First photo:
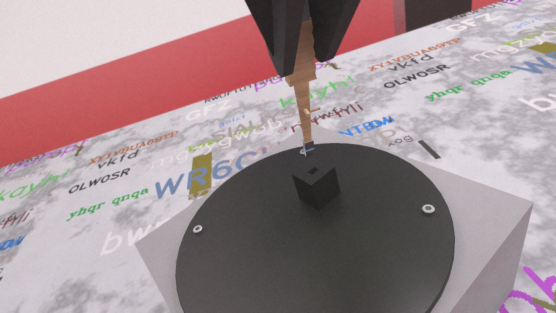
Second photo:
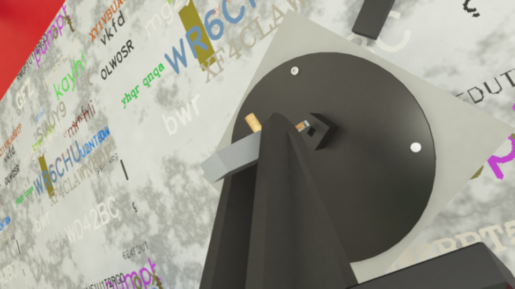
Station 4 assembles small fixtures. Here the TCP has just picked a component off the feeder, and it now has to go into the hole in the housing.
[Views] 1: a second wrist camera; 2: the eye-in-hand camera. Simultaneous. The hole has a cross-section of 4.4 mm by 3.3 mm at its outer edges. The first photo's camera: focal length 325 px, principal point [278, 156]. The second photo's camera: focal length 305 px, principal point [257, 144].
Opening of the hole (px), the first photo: [312, 170]
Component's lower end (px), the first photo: [309, 154]
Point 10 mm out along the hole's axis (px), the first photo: [308, 152]
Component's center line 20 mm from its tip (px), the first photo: [305, 119]
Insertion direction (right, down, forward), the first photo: [0.27, 0.79, 0.56]
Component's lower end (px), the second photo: [304, 125]
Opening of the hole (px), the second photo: [311, 131]
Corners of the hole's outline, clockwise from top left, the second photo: [311, 126], [316, 130], [311, 137], [306, 133]
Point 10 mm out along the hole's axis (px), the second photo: [303, 132]
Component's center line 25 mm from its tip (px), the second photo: [290, 131]
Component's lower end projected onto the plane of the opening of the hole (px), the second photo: [309, 124]
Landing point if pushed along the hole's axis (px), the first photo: [312, 165]
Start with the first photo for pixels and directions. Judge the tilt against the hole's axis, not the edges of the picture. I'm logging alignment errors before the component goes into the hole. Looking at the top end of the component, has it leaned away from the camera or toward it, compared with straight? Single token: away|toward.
toward
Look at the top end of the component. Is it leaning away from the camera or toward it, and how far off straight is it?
Toward the camera, 9 degrees
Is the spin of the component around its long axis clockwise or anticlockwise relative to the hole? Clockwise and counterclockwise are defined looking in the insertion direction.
Clockwise
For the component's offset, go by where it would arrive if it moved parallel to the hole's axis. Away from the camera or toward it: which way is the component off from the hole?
away
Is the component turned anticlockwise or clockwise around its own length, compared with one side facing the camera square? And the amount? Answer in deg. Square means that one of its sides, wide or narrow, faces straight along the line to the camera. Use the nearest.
Can't tell exactly from this view: somewhere between 5° clockwise and 37° anticlockwise. I'd look again from closer, or from another side.
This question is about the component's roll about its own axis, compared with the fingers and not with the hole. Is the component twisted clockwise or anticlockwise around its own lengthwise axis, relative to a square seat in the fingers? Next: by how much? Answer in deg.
Can't tell exactly from this view: probably between 18° clockwise and 12° anticlockwise. I'd look again from closer, or from another side.
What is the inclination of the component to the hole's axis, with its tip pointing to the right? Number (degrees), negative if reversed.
-6
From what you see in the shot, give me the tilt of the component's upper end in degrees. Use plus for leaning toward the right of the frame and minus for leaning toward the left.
6°
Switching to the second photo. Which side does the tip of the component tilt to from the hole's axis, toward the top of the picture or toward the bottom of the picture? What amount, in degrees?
Up, 7°
